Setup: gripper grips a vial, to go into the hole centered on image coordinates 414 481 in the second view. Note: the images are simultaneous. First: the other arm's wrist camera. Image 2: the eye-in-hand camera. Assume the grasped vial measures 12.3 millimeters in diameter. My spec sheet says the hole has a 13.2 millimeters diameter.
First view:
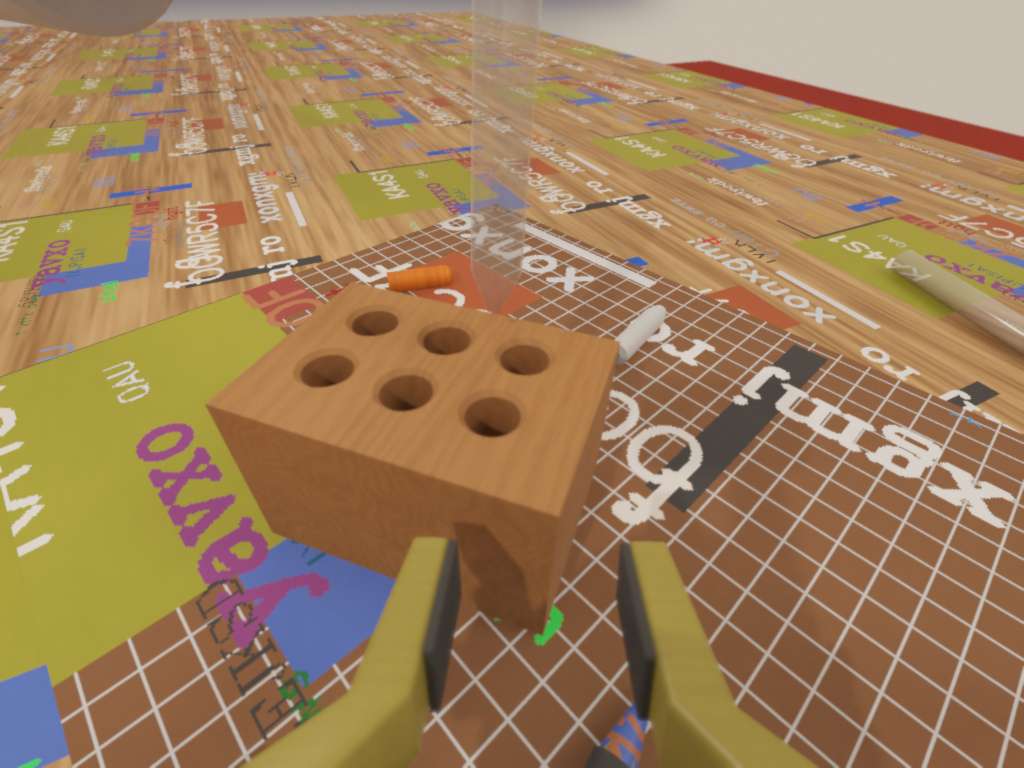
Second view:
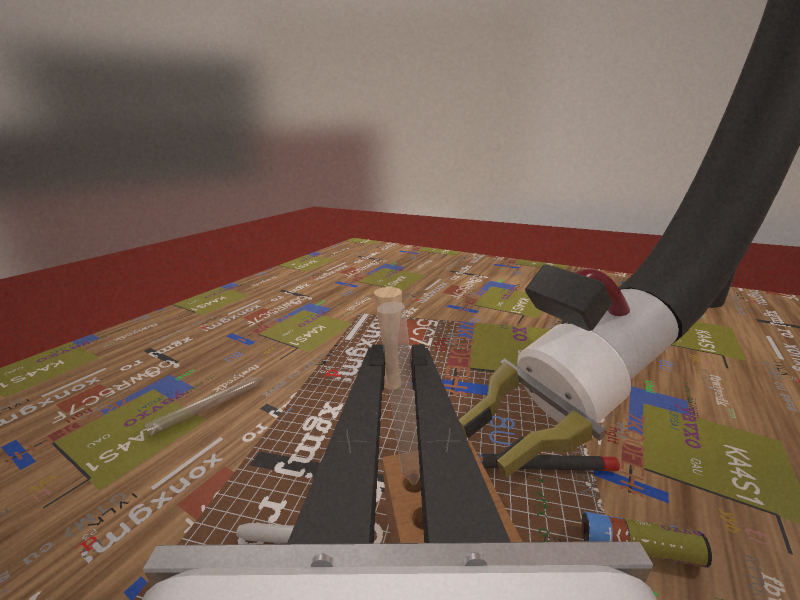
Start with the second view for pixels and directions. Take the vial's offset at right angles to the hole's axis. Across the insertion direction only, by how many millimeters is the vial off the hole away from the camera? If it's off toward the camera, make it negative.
-9.5 mm
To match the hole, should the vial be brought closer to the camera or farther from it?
Farther
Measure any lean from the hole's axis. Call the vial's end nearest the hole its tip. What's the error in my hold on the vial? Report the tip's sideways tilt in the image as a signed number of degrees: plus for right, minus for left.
4°
